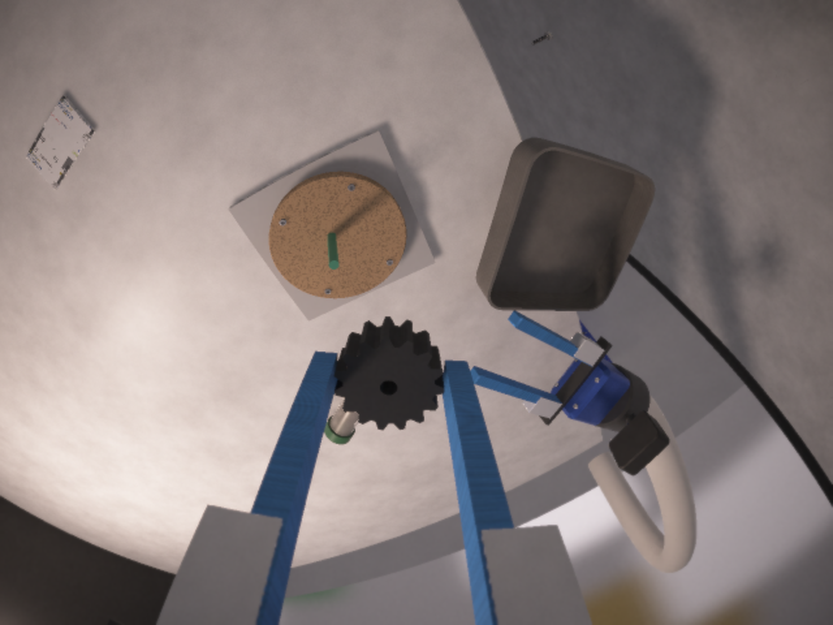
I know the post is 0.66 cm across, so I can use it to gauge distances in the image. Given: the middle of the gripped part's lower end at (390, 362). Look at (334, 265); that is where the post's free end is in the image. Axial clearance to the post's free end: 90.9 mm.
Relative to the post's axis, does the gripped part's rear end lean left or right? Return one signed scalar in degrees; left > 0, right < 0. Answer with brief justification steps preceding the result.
Leading end at (390, 362)
10 mm back along its center line: (389, 374)
If it were straight, that would be at (394, 379)
The difference has a component of 4.2 px left
At about 2.39 px/mm, that's 4.2 / 2.39 = 1.8 mm
Its rear end leans asin(1.8 / 10) = 10° that way, so its leading end points right
Final answer: 10
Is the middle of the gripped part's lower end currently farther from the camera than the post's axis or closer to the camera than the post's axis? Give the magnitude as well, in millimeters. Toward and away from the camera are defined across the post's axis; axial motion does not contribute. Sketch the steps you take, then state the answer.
Leading end at (390, 362), post at (334, 265)
Gap along the axis ≈ 90.9 mm
Pushed straight on, it lands at (365, 258)
Its miss has a component of 1.3 px closer to the camera
Scale that way ≈ 1.38 px/mm
Offset = 1.3 / 1.38 = 0.9 mm
Final answer: Closer, 0.9 mm
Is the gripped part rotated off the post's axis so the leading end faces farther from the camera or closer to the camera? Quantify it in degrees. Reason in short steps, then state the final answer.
Leading end at (390, 362)
10 mm back along its center line: (389, 374)
If it were straight, that would be at (394, 379)
The difference has a component of 4.6 px closer to the camera
At about 1.57 px/mm, that's 4.6 / 1.57 = 2.9 mm
Its rear end leans asin(2.9 / 10) = 17° that way, so its leading end points farther from the camera
Final answer: Farther, 17 degrees
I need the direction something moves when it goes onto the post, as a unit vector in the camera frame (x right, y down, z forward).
[-0.22, -0.61, 0.76]
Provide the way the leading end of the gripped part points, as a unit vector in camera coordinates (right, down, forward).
[-0.03, -0.38, 0.92]
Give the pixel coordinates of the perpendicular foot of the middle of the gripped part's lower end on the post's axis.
(345, 372)
